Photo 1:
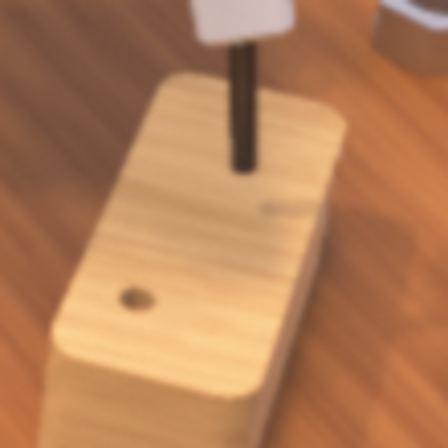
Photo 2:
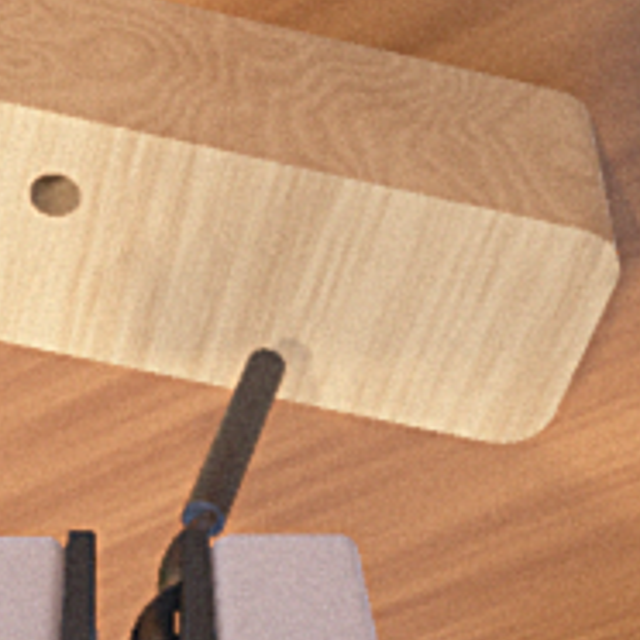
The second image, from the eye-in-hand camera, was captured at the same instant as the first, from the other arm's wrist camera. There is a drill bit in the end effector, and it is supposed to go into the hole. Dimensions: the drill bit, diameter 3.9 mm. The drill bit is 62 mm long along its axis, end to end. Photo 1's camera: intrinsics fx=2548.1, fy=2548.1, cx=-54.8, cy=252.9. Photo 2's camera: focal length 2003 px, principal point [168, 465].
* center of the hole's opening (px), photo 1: [137, 299]
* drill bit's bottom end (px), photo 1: [243, 167]
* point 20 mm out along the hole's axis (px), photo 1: [156, 179]
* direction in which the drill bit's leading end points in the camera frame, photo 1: [0.10, 0.66, 0.75]
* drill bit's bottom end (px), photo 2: [267, 363]
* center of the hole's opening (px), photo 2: [55, 195]
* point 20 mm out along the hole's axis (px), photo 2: [34, 323]
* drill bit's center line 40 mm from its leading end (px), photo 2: [168, 604]
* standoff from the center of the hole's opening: 8 mm
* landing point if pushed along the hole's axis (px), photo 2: [268, 311]
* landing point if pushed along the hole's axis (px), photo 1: [235, 215]
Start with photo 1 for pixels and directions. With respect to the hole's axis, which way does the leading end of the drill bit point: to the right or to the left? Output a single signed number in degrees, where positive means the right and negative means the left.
7.7
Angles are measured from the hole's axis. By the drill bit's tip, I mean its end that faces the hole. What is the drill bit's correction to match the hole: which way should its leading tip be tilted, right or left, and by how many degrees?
Left, 7.7 degrees
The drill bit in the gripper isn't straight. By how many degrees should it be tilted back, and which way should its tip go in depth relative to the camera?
11.9°, tip toward the camera
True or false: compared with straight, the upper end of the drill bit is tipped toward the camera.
True
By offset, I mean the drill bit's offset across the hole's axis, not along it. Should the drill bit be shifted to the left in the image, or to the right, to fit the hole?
It should be shifted to the left.
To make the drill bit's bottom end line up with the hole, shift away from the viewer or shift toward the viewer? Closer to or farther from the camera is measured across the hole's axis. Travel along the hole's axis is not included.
toward
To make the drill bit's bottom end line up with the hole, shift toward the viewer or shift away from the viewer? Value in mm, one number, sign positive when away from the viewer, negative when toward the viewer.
-22
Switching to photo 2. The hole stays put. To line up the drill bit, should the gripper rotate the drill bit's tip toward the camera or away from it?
Rotate the tip 8.1° toward the camera.
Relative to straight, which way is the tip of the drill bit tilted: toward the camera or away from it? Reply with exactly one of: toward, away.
away
